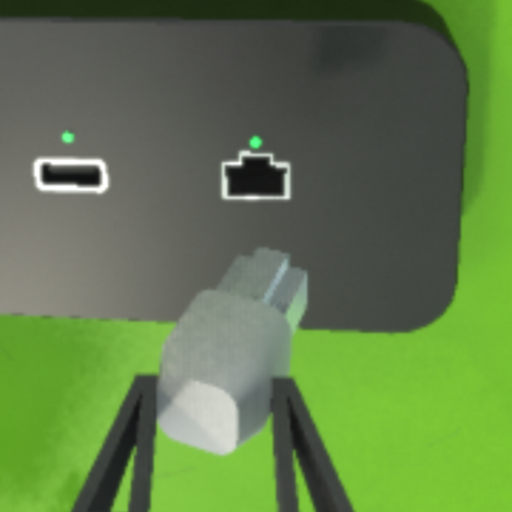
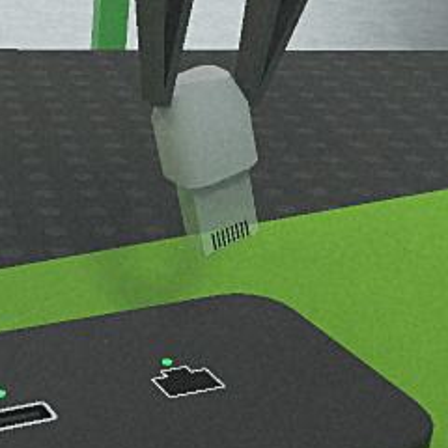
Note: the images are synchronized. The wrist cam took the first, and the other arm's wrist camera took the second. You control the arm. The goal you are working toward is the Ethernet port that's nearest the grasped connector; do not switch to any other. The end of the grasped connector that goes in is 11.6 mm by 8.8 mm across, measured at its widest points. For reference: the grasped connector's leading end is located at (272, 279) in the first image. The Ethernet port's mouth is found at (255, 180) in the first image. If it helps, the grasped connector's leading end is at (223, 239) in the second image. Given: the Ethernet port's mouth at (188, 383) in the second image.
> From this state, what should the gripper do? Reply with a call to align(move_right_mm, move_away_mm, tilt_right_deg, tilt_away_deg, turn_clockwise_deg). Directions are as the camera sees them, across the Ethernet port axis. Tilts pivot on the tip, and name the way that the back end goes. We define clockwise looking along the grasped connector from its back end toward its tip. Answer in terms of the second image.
align(-3.4, -2.2, 15, 7, -2)
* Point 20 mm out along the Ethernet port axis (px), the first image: (251, 239)
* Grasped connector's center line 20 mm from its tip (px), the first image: (229, 355)
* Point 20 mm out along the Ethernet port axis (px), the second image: (198, 293)
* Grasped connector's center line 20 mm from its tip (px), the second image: (205, 143)
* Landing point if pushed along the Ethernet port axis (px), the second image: (205, 379)
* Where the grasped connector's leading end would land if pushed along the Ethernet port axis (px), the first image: (276, 181)
